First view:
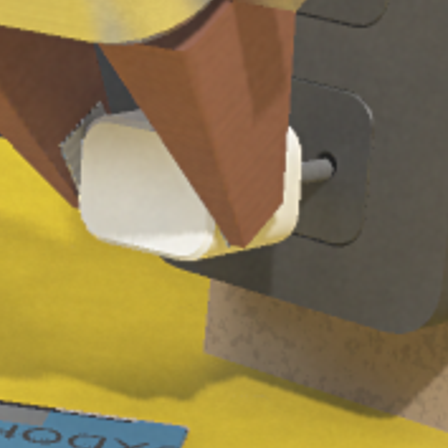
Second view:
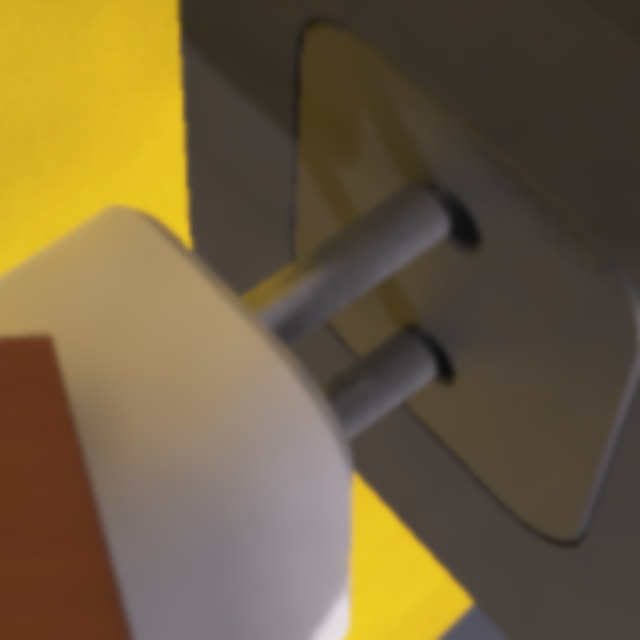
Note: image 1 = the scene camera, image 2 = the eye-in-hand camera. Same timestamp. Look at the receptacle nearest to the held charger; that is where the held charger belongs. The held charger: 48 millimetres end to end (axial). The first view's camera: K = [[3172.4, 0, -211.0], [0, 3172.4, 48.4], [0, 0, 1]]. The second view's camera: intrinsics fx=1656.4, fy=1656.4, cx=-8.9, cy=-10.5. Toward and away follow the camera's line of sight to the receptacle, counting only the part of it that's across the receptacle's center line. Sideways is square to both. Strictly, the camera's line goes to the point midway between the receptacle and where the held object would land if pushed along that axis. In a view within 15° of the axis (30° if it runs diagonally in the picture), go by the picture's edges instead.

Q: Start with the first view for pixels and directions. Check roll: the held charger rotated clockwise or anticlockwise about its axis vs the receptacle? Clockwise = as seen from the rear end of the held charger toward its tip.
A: Anticlockwise

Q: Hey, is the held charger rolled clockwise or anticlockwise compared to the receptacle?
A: Anticlockwise

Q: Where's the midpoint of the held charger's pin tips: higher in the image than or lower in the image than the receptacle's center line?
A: Lower

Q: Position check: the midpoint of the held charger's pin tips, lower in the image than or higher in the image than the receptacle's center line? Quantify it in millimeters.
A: 1.3 mm lower
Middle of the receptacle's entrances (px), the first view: (288, 155)
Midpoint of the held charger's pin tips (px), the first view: (288, 161)
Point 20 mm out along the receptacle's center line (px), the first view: (229, 166)
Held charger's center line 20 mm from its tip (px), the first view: (229, 172)
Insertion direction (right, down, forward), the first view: [0.72, -0.09, 0.69]
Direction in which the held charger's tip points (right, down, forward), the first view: [0.72, -0.09, 0.69]
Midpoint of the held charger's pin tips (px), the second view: (426, 281)
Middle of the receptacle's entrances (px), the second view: (439, 291)
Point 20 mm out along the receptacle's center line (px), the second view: (230, 441)
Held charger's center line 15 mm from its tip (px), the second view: (271, 392)
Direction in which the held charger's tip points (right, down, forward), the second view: [0.82, -0.48, 0.30]
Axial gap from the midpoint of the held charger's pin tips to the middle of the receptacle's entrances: 0.2 mm
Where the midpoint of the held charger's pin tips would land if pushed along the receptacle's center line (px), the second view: (427, 280)
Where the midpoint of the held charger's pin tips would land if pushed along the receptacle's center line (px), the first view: (288, 161)
